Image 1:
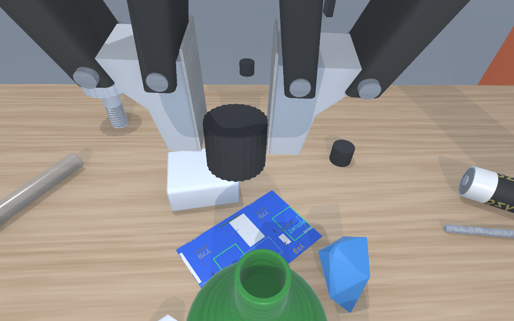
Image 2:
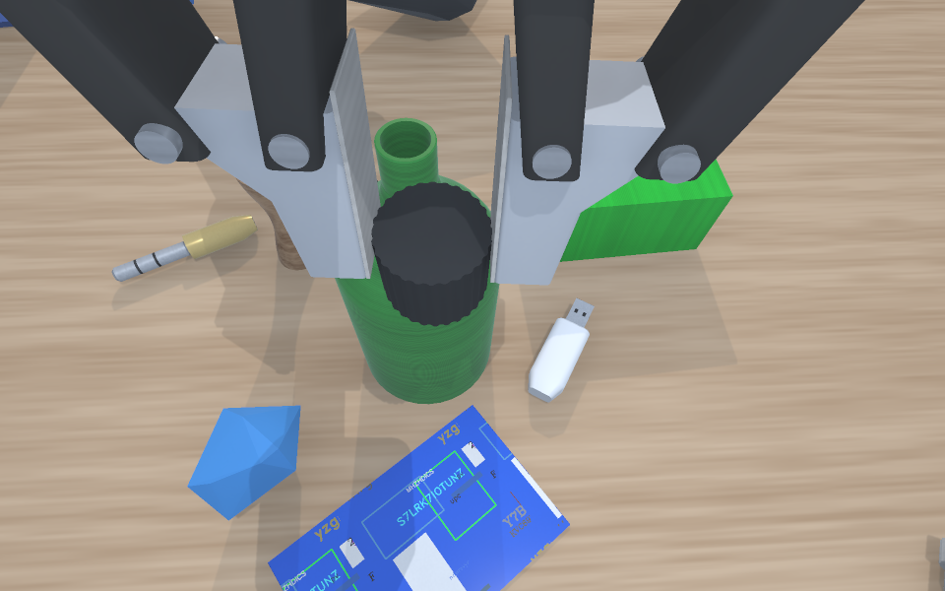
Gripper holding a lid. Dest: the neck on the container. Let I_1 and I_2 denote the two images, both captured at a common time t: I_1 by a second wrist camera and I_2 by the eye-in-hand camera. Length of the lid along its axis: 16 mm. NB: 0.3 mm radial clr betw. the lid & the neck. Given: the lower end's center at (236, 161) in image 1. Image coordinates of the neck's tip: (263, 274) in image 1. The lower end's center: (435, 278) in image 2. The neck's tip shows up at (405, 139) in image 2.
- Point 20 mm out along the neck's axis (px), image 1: (267, 228)
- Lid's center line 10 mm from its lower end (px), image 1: (235, 137)
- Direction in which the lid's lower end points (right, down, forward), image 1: [-0.04, 0.77, 0.64]
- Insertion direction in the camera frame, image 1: [-0.04, 0.72, 0.69]
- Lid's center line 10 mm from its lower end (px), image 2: (433, 251)
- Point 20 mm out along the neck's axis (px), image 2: (396, 60)
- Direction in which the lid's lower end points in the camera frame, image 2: [-0.03, 0.43, 0.90]
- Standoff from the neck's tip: 2 mm
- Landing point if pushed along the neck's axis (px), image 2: (436, 283)
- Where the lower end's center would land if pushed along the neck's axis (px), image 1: (236, 166)

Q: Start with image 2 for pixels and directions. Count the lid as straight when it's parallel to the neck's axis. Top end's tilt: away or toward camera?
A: toward

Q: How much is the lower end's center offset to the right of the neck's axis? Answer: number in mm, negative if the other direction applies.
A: 3

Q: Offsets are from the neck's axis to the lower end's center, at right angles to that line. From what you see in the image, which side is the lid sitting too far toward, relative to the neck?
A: The right

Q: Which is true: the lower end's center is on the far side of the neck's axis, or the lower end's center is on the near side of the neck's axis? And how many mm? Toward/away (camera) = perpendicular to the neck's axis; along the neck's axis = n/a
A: Near side, 38 mm

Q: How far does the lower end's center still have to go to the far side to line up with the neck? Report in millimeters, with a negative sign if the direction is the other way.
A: 38

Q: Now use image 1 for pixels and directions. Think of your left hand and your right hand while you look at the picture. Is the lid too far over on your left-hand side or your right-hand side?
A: It's too far over on the left-hand side.
